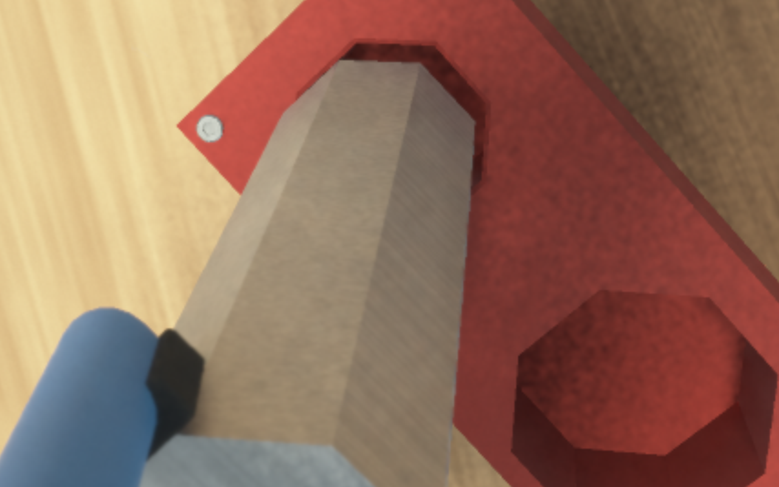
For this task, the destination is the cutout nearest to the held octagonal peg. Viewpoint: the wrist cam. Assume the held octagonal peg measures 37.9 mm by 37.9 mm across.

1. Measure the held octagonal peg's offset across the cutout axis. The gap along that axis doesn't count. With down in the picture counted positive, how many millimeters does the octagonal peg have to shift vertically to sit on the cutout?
-1.0 mm

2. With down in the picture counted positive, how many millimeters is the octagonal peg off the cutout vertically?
1.0 mm

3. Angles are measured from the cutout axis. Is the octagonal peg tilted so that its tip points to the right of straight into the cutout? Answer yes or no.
no

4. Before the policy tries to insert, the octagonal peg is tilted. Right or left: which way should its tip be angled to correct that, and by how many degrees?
Right, 1.7 degrees

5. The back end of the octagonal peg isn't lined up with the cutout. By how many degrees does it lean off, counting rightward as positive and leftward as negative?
+1.7°

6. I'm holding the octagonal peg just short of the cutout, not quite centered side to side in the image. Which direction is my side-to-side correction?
Rightward.

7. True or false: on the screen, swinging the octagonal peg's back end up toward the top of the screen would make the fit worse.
False

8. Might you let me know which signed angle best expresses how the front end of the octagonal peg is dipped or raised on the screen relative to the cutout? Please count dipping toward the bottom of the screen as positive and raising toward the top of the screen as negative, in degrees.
-8.1°
